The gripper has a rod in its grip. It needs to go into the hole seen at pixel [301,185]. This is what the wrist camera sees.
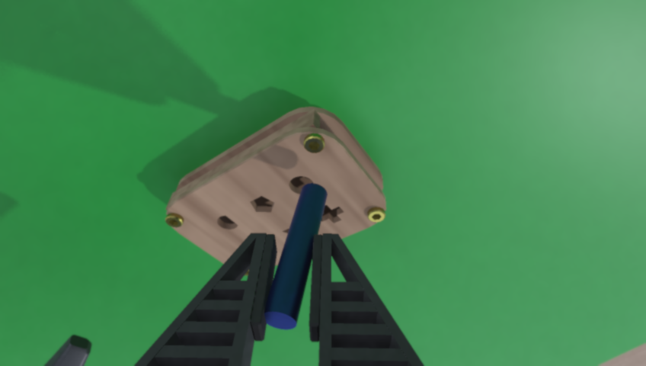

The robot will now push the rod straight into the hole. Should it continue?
Not yet. Swing the rod's tail end 9° right, pivoting on its leading end. Shift the rod 4 mm left and 6 mm away from the camera. Then slide it straight in.
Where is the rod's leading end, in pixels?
[314, 192]
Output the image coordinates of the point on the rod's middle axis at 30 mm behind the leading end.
[287, 288]
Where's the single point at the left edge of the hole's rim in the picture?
[289, 184]
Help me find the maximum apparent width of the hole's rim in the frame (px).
25 px
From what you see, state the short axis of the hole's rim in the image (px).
18 px
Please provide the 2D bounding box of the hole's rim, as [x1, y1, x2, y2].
[289, 176, 314, 194]
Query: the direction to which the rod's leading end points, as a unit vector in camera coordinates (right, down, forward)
[0.17, -0.68, 0.72]
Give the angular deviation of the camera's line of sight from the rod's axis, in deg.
46°
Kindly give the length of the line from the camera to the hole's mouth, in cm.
11.4 cm
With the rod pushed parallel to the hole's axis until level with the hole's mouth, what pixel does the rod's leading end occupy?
[315, 170]
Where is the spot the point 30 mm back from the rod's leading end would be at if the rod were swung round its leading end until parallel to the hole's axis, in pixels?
[309, 290]
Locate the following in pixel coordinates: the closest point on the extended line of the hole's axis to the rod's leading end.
[299, 207]
